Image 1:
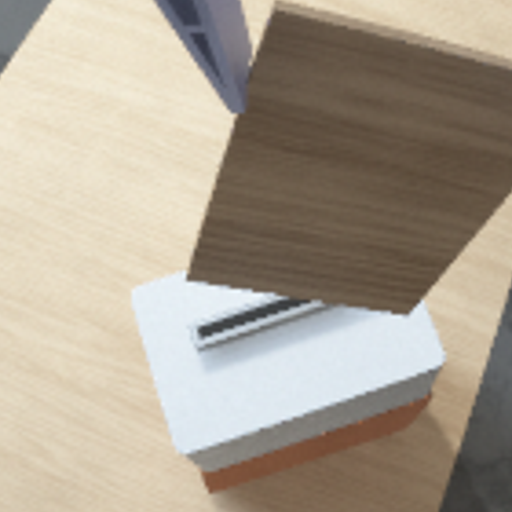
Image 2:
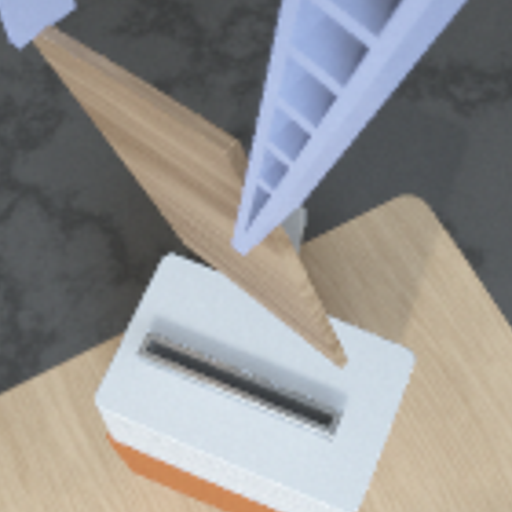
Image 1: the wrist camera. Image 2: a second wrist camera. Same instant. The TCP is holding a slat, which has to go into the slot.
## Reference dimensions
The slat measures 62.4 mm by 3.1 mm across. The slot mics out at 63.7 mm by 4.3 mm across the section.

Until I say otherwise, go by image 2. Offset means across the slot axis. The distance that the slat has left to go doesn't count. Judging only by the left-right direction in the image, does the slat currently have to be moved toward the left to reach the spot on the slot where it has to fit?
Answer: Yes

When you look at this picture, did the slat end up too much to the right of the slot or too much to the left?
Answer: right

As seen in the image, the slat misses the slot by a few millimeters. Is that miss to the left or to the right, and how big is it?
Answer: To the right, 2.8 mm

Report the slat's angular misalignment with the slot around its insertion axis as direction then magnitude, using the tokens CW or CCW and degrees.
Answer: CW 22

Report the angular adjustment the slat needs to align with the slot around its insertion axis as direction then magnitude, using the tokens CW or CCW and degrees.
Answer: CCW 22

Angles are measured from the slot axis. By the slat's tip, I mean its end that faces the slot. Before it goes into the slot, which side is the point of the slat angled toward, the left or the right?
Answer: It's angled toward the right.

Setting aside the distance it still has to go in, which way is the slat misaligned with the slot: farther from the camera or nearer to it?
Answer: Farther

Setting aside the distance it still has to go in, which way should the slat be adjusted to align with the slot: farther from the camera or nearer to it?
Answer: Nearer
